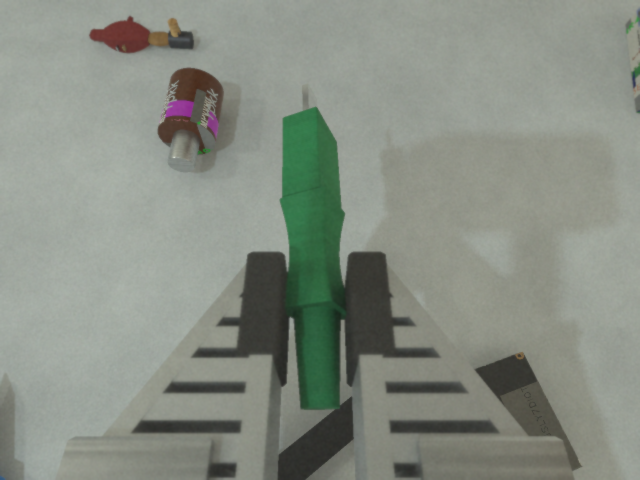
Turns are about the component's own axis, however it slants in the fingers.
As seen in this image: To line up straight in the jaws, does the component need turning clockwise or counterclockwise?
Clockwise
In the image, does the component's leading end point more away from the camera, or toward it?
Away
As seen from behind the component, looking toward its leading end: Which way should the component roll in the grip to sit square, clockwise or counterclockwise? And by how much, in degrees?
Clockwise, 22.4°
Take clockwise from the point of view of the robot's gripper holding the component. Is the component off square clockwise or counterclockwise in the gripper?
Counterclockwise
